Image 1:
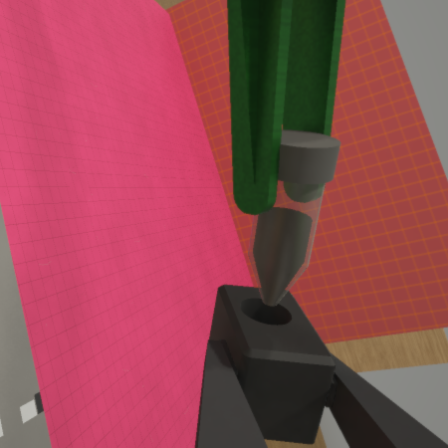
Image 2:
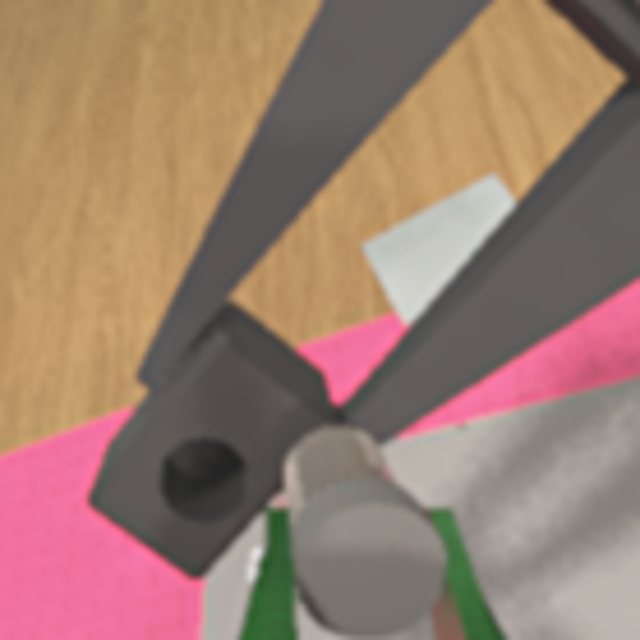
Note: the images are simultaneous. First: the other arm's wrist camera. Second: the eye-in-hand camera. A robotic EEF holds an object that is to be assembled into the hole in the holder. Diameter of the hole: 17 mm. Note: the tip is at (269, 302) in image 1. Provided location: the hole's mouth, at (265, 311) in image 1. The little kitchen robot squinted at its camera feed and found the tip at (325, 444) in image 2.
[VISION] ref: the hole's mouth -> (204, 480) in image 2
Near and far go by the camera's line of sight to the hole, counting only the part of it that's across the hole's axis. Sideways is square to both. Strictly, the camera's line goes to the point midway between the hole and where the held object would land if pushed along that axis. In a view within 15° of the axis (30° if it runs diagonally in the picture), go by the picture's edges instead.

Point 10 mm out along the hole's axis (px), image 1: (270, 285)
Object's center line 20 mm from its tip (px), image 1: (280, 239)
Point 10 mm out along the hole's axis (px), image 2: (202, 501)
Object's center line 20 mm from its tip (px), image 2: (341, 489)
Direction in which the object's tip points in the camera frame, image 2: [-0.05, -0.40, 0.92]
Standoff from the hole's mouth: 16 mm
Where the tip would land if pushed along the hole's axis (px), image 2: (318, 415)
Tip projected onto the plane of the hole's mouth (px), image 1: (259, 349)

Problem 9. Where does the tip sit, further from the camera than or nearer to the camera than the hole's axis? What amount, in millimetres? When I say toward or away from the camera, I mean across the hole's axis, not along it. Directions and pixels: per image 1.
24 mm nearer

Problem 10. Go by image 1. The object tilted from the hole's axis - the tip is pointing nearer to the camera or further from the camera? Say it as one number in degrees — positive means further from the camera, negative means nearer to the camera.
3

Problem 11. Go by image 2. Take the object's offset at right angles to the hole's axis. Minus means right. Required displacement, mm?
21 mm

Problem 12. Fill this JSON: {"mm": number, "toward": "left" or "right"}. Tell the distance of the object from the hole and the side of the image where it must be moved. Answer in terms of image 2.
{"mm": 21, "toward": "left"}
